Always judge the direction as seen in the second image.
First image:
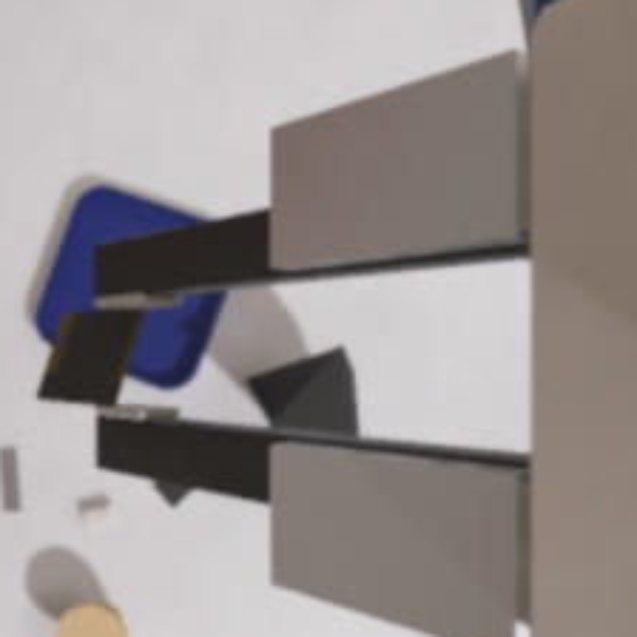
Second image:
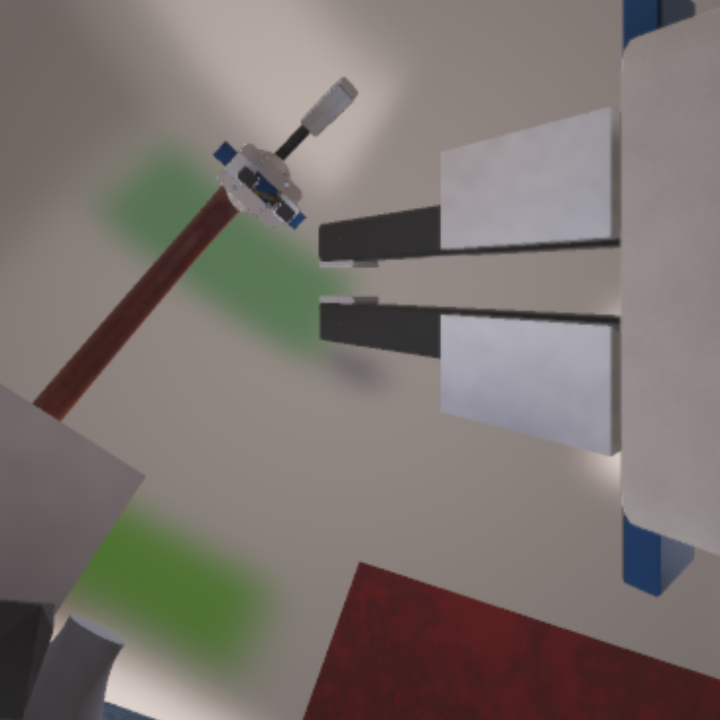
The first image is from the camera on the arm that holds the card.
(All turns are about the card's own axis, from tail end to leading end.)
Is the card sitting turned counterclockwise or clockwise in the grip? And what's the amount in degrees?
Counterclockwise, 21°
